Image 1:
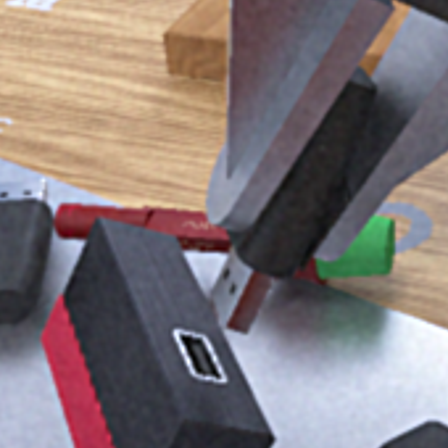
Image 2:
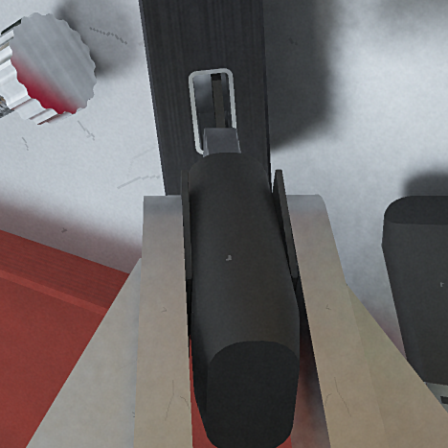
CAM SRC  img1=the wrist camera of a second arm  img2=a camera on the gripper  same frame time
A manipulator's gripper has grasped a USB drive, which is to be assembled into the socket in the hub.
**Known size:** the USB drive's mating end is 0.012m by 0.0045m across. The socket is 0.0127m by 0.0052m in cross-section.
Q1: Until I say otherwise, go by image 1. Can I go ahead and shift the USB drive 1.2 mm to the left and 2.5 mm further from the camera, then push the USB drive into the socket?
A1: Not yet. Swing the USB drive's tail end 2° nearer to the camera, pivoting on its tip. Twist it 7° anticlockwise, as seen from its tail end. Then make that move, and guide it straight in.
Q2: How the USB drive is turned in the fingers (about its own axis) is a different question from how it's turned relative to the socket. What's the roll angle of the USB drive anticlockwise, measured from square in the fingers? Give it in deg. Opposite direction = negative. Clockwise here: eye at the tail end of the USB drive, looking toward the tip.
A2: 0
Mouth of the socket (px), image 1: (199, 355)
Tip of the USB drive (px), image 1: (228, 314)
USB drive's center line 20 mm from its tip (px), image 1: (278, 210)
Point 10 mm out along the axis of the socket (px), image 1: (223, 307)
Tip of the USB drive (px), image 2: (218, 165)
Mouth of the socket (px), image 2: (213, 112)
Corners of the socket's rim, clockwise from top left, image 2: (192, 75), (228, 71), (234, 147), (200, 151)
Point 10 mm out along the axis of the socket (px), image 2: (217, 146)
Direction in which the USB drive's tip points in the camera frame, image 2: [-0.05, -0.54, 0.84]
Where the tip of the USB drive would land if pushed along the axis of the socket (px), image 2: (214, 128)
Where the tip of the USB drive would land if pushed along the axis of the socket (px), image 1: (203, 365)
